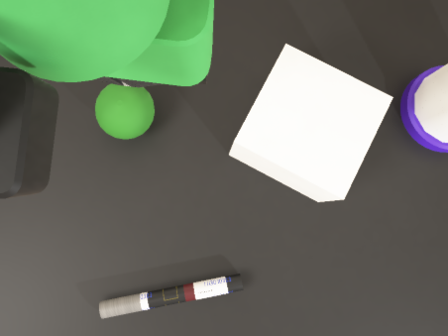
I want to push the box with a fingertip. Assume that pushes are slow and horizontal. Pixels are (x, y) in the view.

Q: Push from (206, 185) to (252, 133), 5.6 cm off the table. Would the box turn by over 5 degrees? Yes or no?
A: Yes
